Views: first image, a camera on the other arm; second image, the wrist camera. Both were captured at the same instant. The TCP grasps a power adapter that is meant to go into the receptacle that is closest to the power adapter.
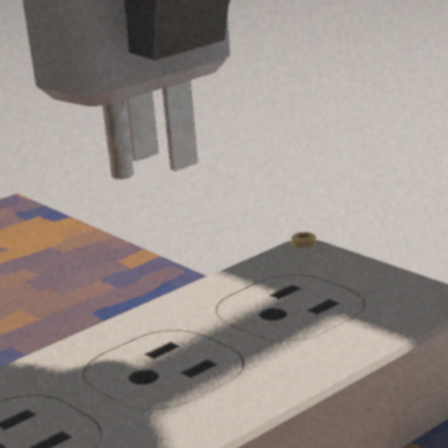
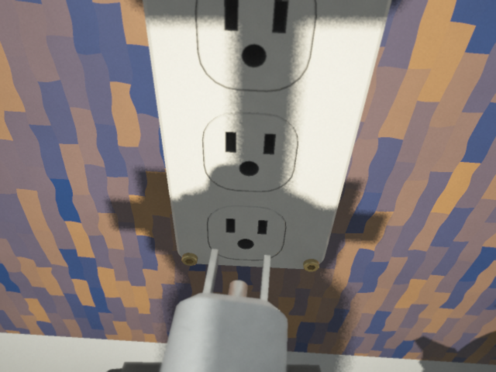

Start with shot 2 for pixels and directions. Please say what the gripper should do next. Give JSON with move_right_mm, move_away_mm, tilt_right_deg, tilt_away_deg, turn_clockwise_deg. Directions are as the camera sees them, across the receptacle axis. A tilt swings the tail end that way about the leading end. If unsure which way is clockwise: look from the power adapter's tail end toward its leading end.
{"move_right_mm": 0.9, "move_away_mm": -0.3, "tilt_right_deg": 4, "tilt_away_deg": 0, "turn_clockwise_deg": -1}
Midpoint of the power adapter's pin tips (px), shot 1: (145, 169)
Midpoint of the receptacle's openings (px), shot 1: (163, 367)
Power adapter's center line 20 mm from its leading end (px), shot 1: (134, 69)
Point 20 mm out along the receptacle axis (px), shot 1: (157, 287)
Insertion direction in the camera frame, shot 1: [0.07, 0.85, 0.52]
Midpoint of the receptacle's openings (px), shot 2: (249, 155)
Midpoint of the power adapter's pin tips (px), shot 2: (239, 271)
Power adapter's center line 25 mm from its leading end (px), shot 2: (226, 369)
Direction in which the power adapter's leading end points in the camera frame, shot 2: [0.10, -0.68, 0.73]
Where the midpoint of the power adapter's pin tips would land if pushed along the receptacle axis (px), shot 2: (247, 156)
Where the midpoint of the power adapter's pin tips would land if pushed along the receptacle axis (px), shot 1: (160, 366)

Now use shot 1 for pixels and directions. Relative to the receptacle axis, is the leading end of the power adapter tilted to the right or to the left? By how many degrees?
Right, 2°

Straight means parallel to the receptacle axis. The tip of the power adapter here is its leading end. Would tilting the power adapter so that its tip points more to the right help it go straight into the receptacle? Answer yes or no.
no

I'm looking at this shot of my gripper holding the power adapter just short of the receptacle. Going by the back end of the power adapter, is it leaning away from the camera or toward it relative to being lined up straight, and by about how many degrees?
Away from the camera, 3°

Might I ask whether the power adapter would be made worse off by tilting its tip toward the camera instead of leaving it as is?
Yes
